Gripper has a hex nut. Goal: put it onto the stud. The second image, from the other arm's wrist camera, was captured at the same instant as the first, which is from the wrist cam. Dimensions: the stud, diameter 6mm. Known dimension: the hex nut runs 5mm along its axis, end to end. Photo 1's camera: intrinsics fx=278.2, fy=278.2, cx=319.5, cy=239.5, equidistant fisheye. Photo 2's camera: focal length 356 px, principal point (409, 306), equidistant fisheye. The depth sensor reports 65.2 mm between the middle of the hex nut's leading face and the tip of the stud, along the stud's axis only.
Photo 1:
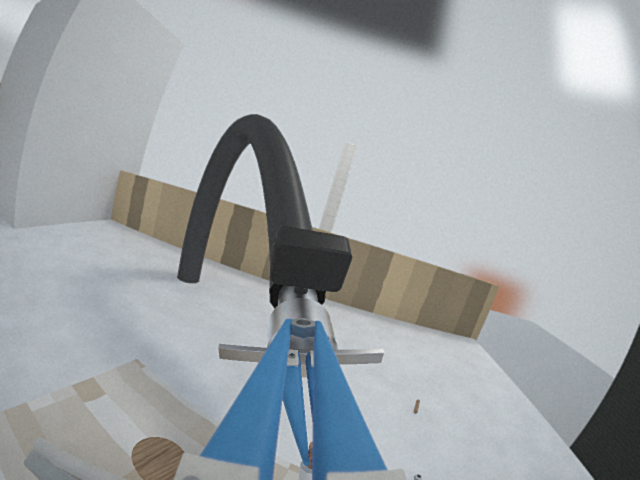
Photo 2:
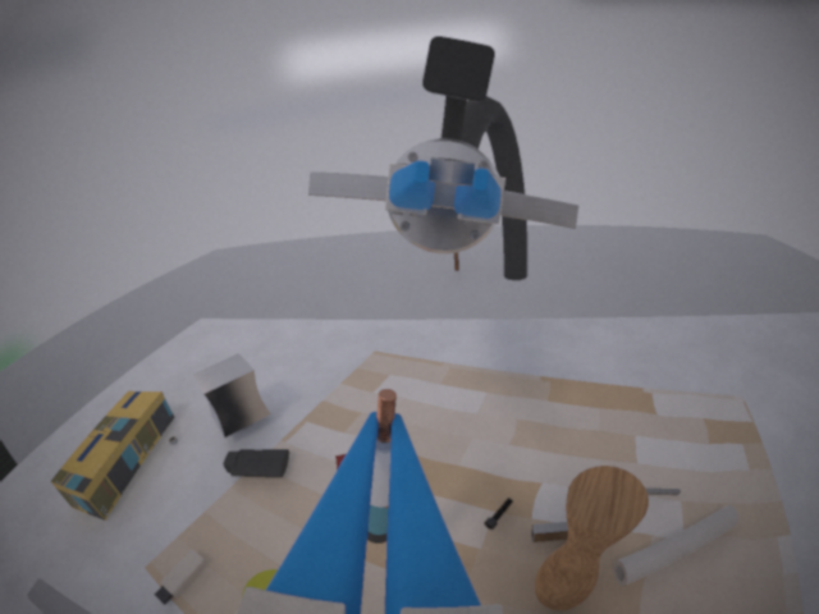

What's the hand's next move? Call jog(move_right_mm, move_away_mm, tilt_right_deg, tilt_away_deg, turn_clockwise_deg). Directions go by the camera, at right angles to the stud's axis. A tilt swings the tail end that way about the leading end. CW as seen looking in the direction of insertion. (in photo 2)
jog(-10.3, 5.4, 0, 3, 0)

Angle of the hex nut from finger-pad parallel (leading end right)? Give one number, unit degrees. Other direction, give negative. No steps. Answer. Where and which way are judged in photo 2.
0.3
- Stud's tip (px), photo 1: (315, 444)
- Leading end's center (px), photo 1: (302, 333)
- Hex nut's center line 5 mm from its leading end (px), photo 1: (303, 322)
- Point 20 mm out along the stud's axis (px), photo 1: (318, 419)
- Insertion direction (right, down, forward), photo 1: [-0.09, 0.99, 0.13]
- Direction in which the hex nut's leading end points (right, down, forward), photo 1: [-0.09, 0.99, 0.08]
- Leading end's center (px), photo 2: (450, 181)
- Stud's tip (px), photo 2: (387, 394)
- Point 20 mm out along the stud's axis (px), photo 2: (391, 339)
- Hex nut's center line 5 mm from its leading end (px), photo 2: (452, 160)
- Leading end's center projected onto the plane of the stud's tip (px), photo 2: (419, 408)
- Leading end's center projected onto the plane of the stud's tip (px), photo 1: (295, 436)
